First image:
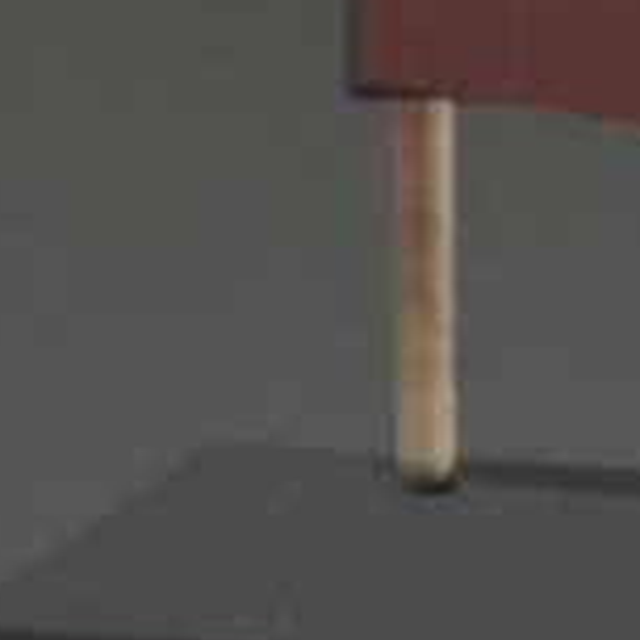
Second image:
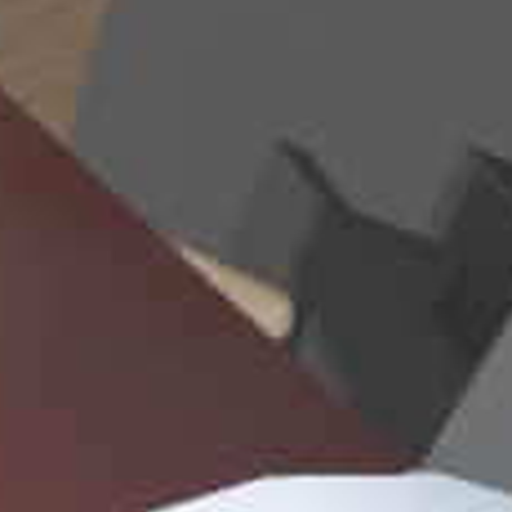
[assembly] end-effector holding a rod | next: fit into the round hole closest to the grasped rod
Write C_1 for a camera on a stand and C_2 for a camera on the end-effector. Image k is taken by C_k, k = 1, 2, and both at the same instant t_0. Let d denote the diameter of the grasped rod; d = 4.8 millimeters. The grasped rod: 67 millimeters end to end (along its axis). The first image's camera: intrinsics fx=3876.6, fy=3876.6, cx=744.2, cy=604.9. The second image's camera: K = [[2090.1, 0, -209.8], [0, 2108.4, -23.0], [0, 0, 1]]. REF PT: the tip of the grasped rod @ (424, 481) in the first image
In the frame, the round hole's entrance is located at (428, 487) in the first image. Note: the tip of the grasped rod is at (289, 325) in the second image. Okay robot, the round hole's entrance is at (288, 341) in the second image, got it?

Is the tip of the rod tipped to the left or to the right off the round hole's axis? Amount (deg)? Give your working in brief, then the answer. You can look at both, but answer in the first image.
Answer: Tip at (424, 481)
30 mm back along its center line: (423, 125)
If it were straight, that would be at (421, 129)
The difference has a component of 2.3 px to the right
At about 12.09 px/mm, that's 2.3 / 12.09 = 0.2 mm
Its back end leans asin(0.2 / 30) = 0° that way
Answer: 0°

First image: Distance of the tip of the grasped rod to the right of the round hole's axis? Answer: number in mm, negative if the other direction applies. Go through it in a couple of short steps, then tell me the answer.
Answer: Tip at (424, 481), round hole at (428, 487)
Gap along the axis ≈ 0.2 mm
Pushed straight in, it lands at (424, 484)
Its miss has a component of 3.5 px to the left
Scale that way ≈ 11.86 px/mm
Offset = 3.5 / 11.86 = 0.3 mm
Answer: -0.3

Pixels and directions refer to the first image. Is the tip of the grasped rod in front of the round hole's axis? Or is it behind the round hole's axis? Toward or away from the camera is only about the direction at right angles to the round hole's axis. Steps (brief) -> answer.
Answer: The first image: tip at (424, 481), round hole at (428, 487)
The second image: tip at (289, 325), round hole at (288, 341)
Let g be the gap along the axis, d the offset away from the first image's camera, and s the offset to the right in the first image
s ≈ -0.3 mm
In the first image it looks 0.5 mm out along the axis: 0.97 g + 0.24 d = 0.5
In the second image it looks -1.3 mm across the axis (down is positive): -1.0 d + 0.03 s = -1.3
Solving: g = 0.2 mm, d = 1.3 mm
Answer: Behind

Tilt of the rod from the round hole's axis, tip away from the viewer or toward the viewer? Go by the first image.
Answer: Toward

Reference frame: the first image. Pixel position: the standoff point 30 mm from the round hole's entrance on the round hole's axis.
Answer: (425, 134)

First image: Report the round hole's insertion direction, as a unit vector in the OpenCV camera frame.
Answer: [-0.01, 0.96, 0.27]

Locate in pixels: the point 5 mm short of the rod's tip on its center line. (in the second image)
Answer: (239, 302)

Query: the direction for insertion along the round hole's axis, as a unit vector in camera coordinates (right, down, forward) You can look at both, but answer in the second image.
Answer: [0.93, 0.34, 0.11]

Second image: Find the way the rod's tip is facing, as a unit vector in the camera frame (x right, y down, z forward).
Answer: [0.90, 0.43, 0.11]

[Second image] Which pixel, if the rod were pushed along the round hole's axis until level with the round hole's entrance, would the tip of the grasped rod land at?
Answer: (291, 326)
